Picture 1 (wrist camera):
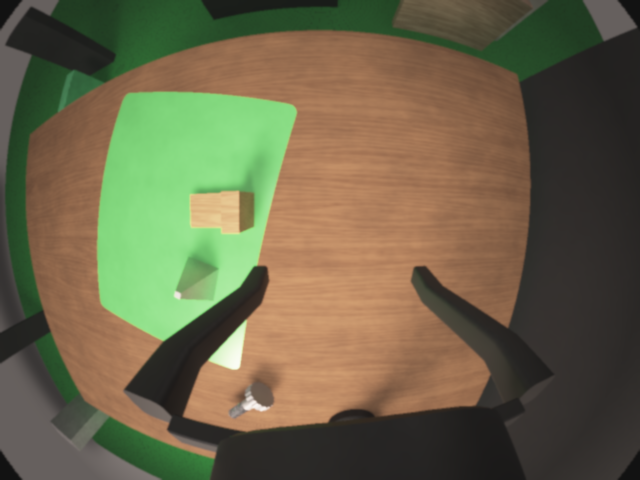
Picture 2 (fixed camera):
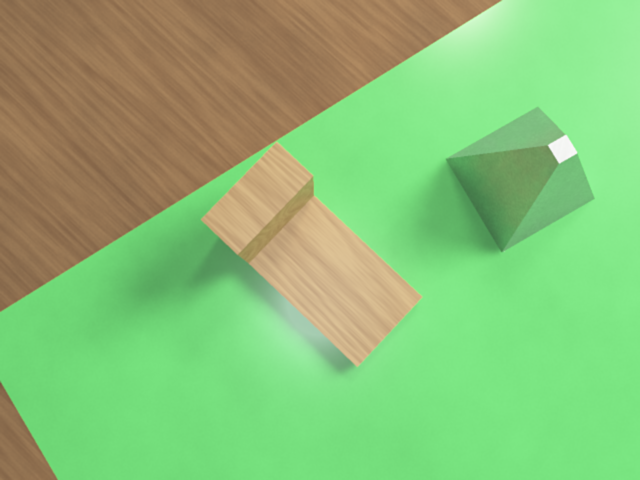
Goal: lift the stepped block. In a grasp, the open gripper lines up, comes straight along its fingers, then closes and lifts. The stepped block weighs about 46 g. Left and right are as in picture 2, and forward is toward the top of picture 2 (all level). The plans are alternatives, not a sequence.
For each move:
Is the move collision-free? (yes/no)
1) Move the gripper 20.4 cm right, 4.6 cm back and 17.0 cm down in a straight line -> no
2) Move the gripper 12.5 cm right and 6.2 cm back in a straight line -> yes
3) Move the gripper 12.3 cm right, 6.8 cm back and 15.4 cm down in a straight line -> yes
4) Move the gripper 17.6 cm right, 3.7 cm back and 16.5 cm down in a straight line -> no
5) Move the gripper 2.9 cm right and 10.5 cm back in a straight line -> yes
